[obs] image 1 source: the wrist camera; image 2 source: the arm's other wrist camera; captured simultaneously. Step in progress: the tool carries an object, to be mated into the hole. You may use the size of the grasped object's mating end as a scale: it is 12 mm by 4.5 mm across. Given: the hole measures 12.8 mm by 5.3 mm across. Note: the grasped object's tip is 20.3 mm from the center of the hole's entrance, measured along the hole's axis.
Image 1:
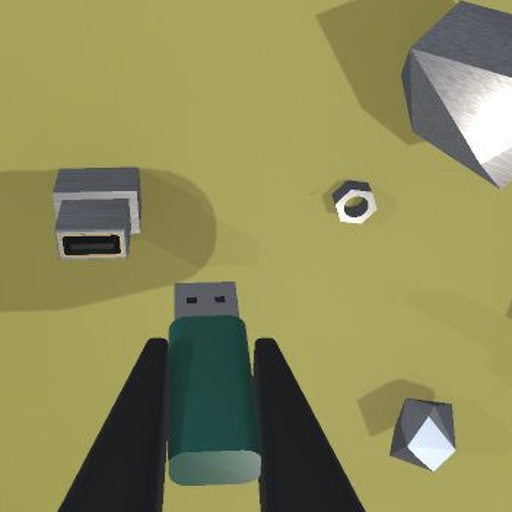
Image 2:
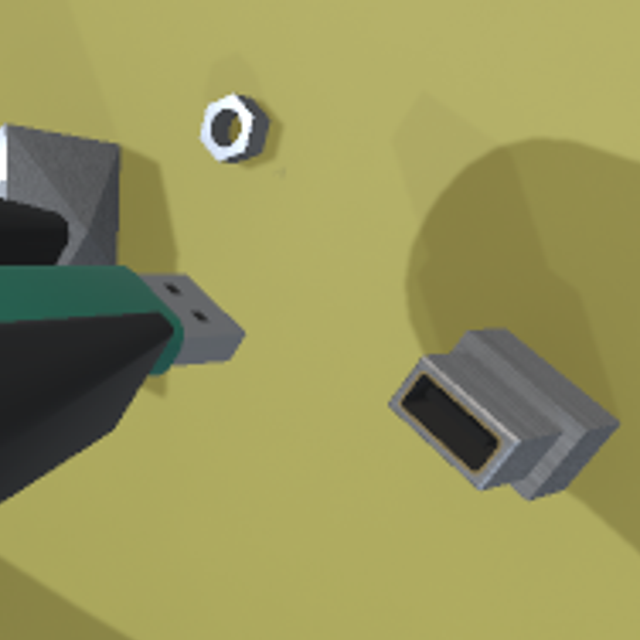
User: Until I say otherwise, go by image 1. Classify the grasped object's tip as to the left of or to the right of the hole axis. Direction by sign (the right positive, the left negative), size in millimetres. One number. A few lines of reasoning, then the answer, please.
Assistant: Tip at x=204, y=290, hole at x=91, y=245
Gap along the axis ≈ 20.3 mm
Pushed straight in, it lands at x=201, y=232
Its miss has a component of 109.0 px to the right
Scale that way ≈ 4.5 px/mm
Offset = 109.0 / 4.5 = 24.2 mm
Answer: 24.2

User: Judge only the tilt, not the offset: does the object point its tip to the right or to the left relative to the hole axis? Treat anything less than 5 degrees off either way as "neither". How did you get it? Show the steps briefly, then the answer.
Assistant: Tip at x=204, y=290
30 mm back along its center line: x=211, y=406
If it were straight, that would be at x=211, y=408
The difference has a component of 0.1 px to the left
At about 6.14 px/mm, that's 0.1 / 6.14 = 0.0 mm
Its tail end leans asin(0.0 / 30) = 0° that way
Answer: neither

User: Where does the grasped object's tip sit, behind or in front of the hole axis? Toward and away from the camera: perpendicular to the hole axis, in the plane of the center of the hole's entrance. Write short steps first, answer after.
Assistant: Image 1: tip at x=204, y=290, hole at x=91, y=245
Image 2: tip at x=207, y=316, hole at x=449, y=422
Let g be the gap along the axis, d the offset away from image 1's camera, and s the offset to the right in image 1
s ≈ 24.2 mm
In image 1 it looks 5.1 mm out along the axis: 0.59 g + 0.8 d - 0.11 s = 5.1
In image 2 it looks 25.0 mm out along the axis: 0.46 g - 0.74 d + 0.48 s = 25.0
Solving: g = 20.4 mm, d = -5.4 mm
Answer: in front

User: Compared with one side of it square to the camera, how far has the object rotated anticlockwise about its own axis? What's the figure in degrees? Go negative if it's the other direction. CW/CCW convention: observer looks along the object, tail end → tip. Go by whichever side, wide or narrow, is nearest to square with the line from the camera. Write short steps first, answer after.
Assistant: Across its tip, its midline runs from x=174, y=291 to x=235, y=289
Square to the camera, that would run from x=174, y=292 to x=235, y=288
So it's rolled about 2° clockwise
Answer: -2

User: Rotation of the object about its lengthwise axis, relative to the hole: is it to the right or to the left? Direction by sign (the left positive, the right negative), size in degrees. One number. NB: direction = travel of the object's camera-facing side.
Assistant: 0

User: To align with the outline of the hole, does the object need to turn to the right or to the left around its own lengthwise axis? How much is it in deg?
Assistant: 0 degrees
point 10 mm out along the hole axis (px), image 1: x=86, y=272
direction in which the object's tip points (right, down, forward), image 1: [-0.04, -0.58, 0.81]
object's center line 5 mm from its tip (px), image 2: x=180, y=317
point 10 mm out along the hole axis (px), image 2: x=408, y=429
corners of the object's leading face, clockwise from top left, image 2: x=185, y=272, x=248, y=333, x=230, y=362, x=169, y=300
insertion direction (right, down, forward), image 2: [0.70, -0.01, 0.72]
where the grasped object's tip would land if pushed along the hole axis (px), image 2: x=301, y=314

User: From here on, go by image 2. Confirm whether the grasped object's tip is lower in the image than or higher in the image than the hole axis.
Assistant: higher

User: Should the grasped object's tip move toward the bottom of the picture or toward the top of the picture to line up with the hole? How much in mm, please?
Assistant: down, 15.4 mm
